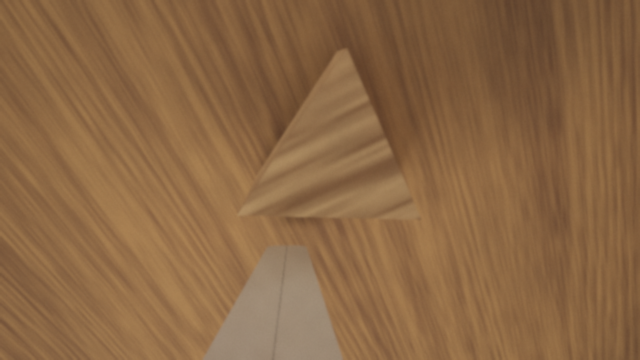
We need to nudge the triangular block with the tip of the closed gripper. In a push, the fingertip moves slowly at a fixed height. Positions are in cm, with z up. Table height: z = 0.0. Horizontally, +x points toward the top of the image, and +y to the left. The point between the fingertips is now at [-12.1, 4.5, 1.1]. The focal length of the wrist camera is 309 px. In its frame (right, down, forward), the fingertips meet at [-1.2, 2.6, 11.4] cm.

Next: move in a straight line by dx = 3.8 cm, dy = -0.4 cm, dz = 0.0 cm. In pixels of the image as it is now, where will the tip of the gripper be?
[295, 150]

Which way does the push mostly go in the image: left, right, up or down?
up

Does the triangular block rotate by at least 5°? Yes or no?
Yes

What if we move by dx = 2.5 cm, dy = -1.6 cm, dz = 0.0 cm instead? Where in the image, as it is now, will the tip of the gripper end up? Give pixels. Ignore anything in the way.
[332, 188]
